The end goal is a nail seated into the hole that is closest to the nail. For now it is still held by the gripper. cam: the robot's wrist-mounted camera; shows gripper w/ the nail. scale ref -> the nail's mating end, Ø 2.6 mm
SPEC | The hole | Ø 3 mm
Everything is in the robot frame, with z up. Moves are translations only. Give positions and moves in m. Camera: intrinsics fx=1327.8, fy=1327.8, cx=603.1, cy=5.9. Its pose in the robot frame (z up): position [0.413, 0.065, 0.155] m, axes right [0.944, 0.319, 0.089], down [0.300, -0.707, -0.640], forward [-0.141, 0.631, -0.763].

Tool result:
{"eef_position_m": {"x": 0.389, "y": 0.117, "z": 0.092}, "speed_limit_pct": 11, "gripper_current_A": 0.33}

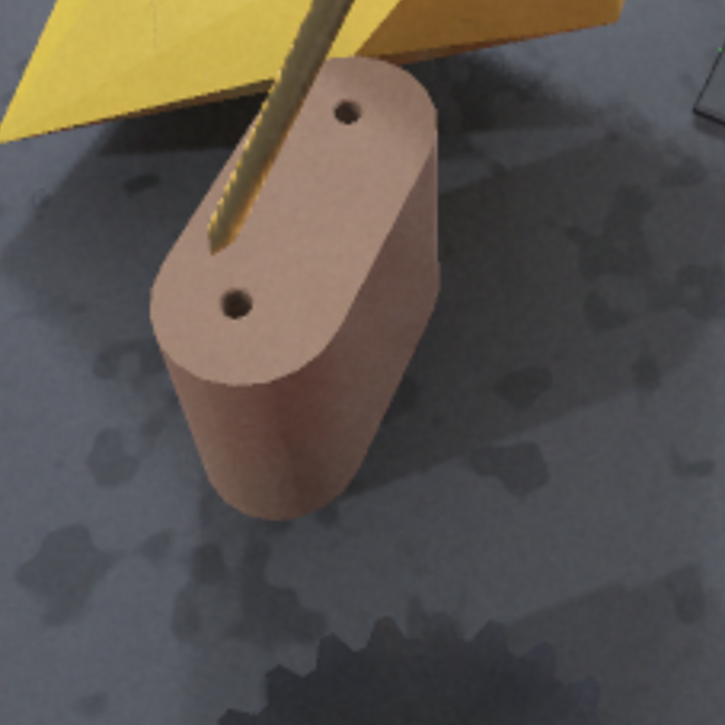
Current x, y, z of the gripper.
{"x": 0.389, "y": 0.117, "z": 0.092}
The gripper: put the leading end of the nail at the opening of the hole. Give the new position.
{"x": 0.388, "y": 0.120, "z": 0.077}
